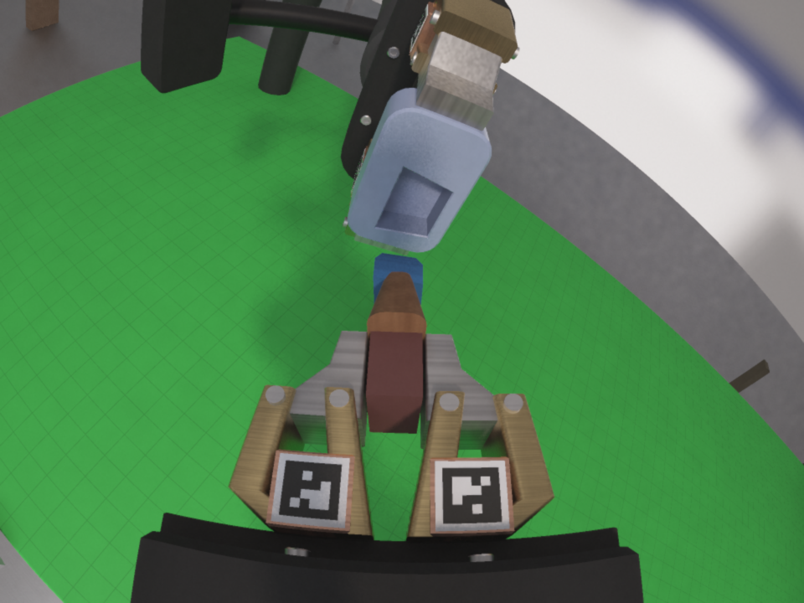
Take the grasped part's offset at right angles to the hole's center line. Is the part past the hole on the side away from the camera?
Yes
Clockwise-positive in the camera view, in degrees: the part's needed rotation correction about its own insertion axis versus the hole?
19°
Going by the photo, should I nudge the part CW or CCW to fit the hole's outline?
Nudge it 19° CW.
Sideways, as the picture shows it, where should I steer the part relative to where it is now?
Further right
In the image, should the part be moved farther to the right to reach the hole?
Yes
